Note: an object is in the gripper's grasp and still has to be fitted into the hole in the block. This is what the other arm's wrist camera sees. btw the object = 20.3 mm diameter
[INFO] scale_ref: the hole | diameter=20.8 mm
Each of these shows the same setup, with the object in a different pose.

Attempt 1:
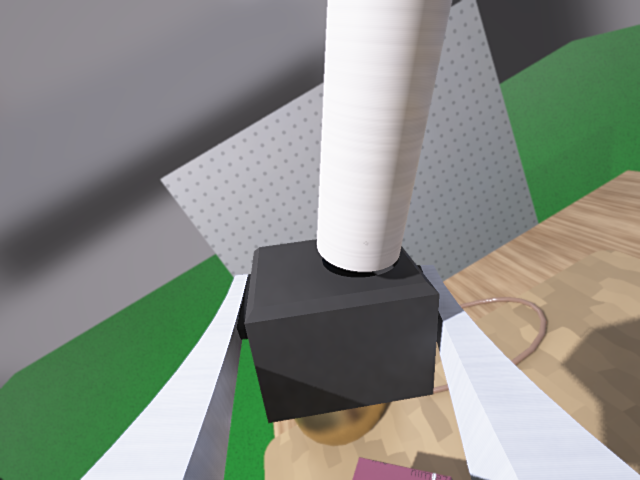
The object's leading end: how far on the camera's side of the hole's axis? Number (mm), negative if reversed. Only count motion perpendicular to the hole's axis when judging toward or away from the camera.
7
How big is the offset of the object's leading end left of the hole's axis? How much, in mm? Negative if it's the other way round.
0
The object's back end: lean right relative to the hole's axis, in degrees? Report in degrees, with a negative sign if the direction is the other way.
9
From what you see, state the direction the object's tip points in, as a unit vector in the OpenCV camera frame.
[-0.04, 0.84, 0.54]
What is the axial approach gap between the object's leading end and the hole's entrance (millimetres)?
7 mm

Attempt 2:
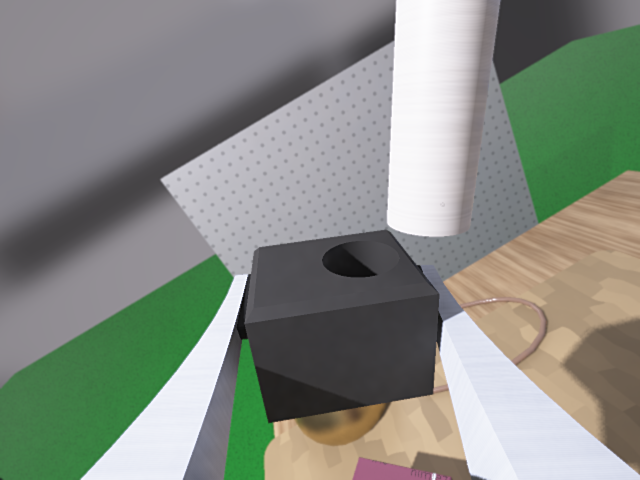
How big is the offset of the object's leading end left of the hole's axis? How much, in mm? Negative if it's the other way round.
-17
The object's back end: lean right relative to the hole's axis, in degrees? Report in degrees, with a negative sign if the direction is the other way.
3
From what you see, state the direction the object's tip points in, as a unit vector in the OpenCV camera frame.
[0.03, 0.93, 0.35]
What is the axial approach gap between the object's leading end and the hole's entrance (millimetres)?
9 mm

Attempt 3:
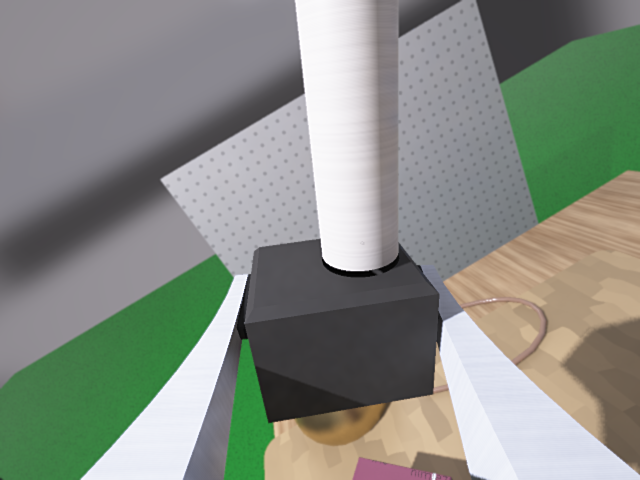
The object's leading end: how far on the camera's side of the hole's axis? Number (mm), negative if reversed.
0
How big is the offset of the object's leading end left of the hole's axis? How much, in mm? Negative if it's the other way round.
0
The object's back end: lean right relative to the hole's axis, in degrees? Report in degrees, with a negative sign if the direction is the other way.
0
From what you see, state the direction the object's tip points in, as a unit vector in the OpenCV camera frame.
[0.10, 0.90, 0.42]
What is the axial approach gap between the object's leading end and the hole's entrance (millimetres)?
2 mm

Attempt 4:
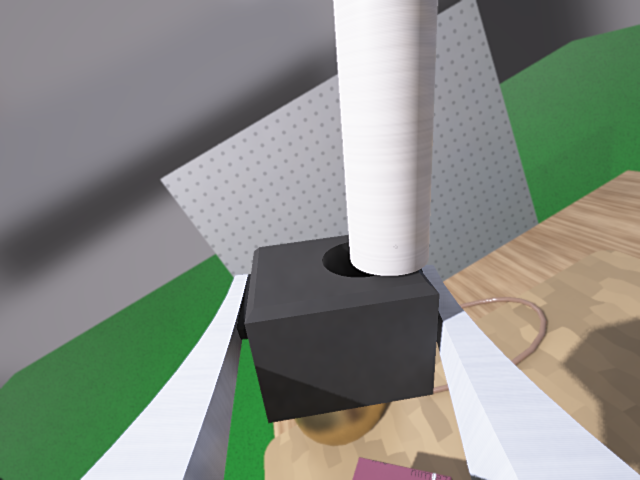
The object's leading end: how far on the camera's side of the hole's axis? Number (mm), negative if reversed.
1
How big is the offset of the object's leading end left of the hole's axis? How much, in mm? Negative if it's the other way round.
-8
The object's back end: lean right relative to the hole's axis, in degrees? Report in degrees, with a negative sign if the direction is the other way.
0
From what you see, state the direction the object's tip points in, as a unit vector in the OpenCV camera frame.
[0.09, 0.92, 0.39]
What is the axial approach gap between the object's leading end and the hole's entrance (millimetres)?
0 mm

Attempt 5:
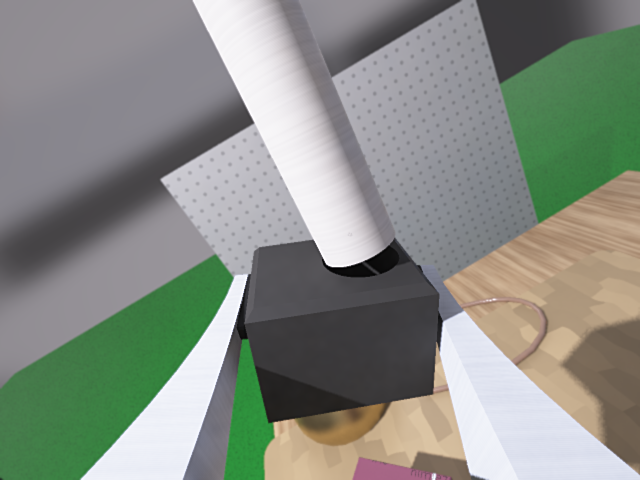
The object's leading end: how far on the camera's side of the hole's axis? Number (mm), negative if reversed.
0
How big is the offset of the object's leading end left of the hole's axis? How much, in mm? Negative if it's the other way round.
0
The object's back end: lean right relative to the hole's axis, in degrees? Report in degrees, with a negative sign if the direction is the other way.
-20
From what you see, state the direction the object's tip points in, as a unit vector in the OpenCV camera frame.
[0.42, 0.85, 0.31]
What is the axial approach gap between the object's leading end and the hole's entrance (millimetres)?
4 mm

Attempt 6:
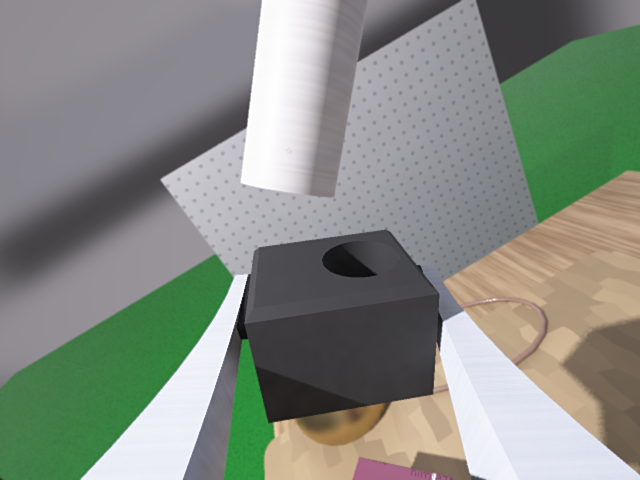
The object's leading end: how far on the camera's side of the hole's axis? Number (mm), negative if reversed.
10
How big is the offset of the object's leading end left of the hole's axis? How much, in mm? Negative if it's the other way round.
16
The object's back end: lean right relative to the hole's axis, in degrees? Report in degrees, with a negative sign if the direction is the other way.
15
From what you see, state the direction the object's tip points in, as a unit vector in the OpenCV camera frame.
[-0.16, 0.97, 0.18]
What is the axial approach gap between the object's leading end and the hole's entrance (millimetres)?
24 mm

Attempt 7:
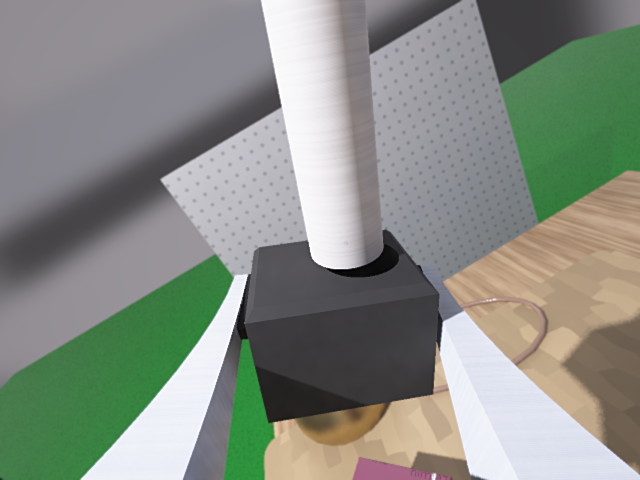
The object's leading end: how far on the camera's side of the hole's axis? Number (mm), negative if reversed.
-3
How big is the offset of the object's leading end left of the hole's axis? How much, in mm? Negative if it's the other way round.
3
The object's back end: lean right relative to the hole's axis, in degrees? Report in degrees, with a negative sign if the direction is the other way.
-3
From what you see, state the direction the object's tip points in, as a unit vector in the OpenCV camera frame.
[0.15, 0.86, 0.48]
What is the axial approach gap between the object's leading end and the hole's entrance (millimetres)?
1 mm

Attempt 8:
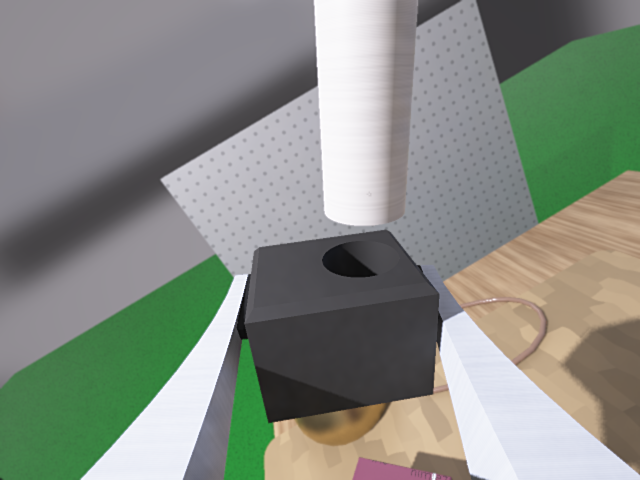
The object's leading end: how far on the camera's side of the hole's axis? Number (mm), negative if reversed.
0
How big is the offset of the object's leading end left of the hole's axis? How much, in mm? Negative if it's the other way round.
-2
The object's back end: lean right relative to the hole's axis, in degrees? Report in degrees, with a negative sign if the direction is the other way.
3
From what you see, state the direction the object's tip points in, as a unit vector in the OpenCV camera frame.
[0.05, 0.90, 0.44]
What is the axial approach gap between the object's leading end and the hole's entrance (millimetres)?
14 mm
